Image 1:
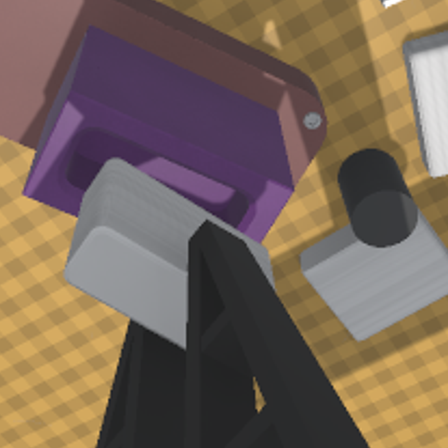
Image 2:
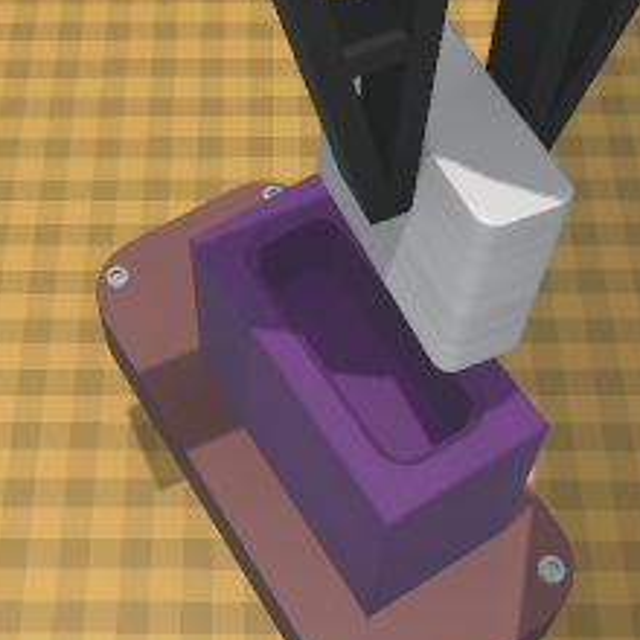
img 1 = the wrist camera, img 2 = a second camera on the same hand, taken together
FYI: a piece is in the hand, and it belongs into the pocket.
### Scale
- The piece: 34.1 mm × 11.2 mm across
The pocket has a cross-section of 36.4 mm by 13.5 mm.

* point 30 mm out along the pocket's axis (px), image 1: (153, 279)
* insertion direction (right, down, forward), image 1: [0.00, -0.50, 0.87]

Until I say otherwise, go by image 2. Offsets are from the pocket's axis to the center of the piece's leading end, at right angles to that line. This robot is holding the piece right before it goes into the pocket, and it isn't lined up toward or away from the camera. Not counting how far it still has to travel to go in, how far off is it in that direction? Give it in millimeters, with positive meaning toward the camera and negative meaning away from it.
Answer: -1.7 mm
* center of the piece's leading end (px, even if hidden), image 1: (177, 226)
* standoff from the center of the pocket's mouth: 18.2 mm

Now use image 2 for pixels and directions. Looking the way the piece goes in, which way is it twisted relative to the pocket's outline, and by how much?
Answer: Clockwise, 7.5°

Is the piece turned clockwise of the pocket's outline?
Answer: Yes.
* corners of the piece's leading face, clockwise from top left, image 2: (317, 165), (384, 144), (515, 344), (442, 372)
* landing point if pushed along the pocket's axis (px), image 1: (178, 178)
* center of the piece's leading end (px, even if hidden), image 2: (411, 250)
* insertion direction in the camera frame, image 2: [0.02, 0.58, 0.81]
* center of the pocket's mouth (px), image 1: (157, 193)
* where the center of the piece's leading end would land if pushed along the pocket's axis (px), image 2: (399, 321)
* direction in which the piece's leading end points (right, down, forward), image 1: [0.00, -0.41, 0.91]
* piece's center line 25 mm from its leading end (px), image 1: (176, 296)
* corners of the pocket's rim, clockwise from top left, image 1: (86, 128), (255, 202), (224, 253), (59, 184)
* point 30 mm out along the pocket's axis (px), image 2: (375, 203)
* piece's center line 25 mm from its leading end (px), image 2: (443, 113)

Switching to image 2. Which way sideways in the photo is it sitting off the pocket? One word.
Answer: right

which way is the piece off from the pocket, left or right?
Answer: right

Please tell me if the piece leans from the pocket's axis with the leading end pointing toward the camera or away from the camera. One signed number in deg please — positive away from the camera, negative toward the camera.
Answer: -5.3

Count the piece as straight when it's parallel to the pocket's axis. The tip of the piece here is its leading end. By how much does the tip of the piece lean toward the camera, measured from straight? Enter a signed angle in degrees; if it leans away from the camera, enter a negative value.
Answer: 5.3°
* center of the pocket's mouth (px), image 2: (360, 326)

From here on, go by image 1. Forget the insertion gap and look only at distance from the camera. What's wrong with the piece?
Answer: Too close to the camera.

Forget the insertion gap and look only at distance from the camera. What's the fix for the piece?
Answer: Move it away from the camera.
